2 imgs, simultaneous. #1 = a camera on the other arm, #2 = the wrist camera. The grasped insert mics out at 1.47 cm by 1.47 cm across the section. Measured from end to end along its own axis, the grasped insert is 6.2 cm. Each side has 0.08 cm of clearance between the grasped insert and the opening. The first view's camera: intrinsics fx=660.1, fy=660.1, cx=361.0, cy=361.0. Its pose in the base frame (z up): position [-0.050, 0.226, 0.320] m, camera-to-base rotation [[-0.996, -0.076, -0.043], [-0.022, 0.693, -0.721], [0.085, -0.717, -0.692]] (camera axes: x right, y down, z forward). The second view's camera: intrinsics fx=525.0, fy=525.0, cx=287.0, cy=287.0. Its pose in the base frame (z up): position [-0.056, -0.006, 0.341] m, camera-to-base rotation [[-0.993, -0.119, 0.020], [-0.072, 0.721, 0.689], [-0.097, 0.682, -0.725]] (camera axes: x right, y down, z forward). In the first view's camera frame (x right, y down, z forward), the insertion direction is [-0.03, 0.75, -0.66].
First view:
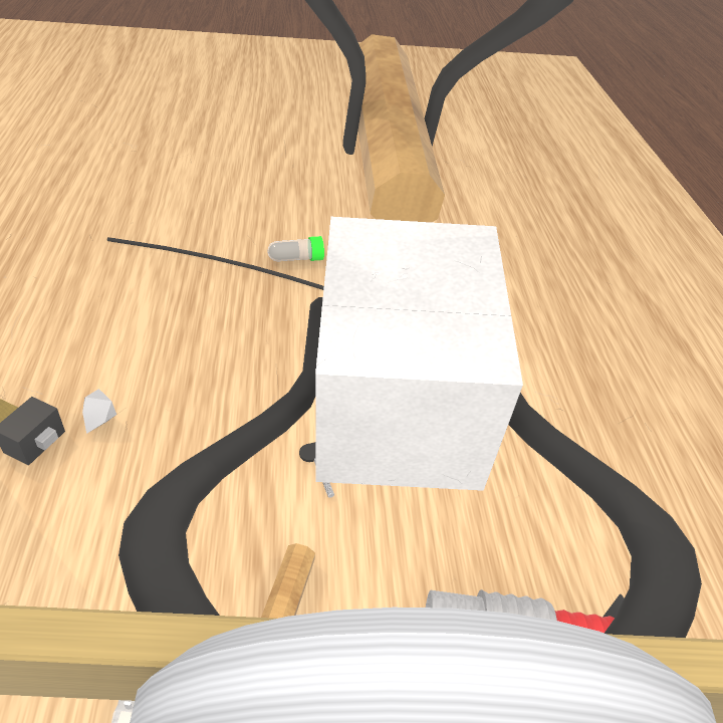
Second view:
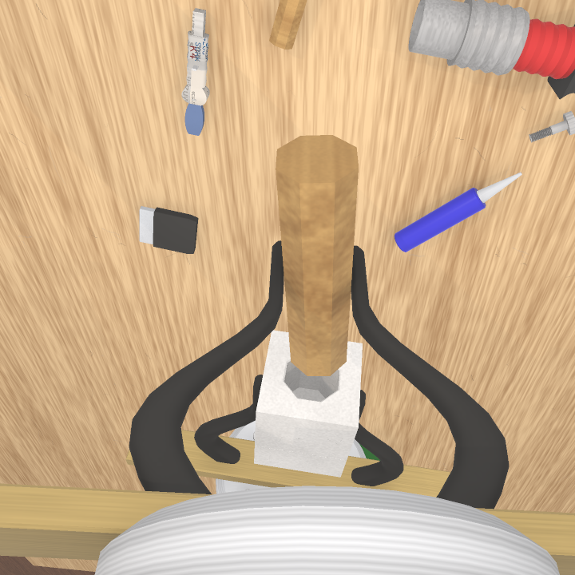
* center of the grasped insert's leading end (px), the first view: (407, 204)
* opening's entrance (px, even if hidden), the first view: (405, 283)
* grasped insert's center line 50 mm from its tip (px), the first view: (382, 85)
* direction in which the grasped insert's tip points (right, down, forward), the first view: [0.08, 0.76, -0.64]
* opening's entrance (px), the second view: (312, 375)
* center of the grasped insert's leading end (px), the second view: (318, 352)
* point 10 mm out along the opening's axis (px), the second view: (315, 357)
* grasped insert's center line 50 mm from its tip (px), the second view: (317, 209)
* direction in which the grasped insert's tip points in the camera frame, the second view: [0.05, 0.66, 0.75]
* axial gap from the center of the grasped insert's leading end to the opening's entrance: 1.92 cm
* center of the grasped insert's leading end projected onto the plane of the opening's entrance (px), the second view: (311, 389)
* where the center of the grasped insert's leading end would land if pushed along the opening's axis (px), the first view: (408, 264)

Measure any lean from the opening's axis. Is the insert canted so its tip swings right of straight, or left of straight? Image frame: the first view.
Right

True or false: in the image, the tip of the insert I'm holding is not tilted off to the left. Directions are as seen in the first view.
True

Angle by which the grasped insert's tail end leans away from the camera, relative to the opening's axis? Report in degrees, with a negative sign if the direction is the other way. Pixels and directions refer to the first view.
-1

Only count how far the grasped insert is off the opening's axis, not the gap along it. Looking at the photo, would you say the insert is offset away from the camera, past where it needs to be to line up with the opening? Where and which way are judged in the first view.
No
